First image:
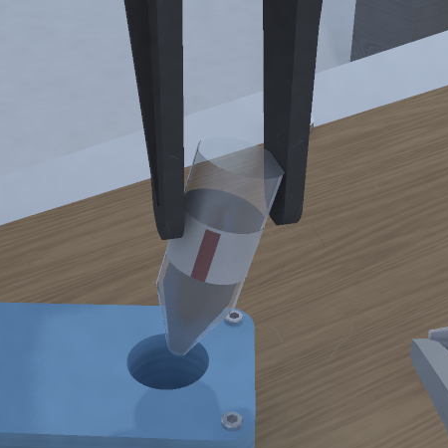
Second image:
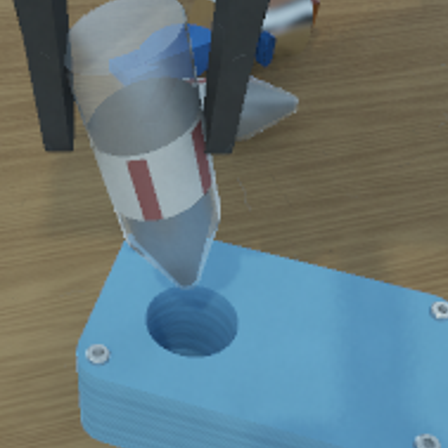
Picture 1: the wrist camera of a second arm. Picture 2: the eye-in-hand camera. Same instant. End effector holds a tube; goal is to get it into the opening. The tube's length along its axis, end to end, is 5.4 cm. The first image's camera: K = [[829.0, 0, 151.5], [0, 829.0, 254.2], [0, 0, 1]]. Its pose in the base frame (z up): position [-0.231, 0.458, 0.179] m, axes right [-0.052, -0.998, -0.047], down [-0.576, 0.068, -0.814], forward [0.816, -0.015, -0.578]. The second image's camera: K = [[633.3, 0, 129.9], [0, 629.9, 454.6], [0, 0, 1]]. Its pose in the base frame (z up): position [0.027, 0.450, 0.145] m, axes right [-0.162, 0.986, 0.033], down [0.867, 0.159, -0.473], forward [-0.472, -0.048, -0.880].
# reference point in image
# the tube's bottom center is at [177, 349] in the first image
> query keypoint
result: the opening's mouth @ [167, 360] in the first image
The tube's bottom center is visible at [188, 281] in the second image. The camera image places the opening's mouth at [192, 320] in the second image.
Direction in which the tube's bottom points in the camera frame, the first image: [-0.24, 0.83, 0.50]
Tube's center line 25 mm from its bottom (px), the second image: [163, 191]
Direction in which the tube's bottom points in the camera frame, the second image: [0.26, 0.45, 0.85]
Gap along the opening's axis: 8 mm
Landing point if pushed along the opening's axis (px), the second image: [184, 304]
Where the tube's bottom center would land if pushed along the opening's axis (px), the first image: [178, 371]

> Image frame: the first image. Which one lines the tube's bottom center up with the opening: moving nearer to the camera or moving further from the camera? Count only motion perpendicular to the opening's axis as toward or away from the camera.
Further

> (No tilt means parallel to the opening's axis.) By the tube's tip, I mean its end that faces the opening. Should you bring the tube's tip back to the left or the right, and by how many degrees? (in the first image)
The right, 17°

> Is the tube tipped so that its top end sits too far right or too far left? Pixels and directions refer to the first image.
right

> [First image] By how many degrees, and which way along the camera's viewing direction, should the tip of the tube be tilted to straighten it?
4° away from the camera

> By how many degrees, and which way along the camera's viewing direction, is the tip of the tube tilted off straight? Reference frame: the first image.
4° toward the camera
